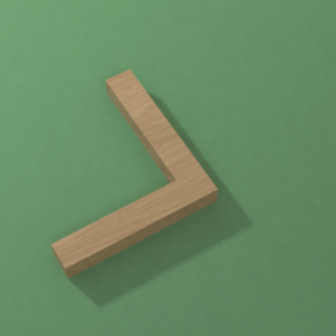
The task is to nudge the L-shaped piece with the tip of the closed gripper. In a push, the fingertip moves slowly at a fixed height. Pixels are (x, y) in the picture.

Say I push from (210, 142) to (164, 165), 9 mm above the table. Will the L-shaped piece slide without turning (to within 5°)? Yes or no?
Yes
